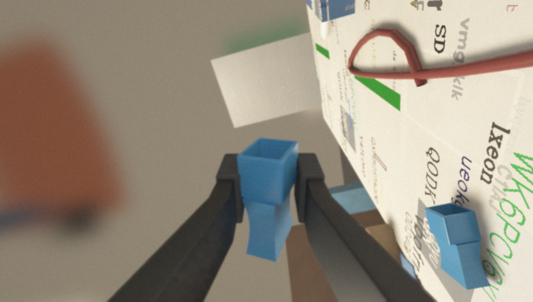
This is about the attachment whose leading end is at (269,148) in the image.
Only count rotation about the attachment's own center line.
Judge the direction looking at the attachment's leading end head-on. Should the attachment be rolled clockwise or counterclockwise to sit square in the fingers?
Counterclockwise
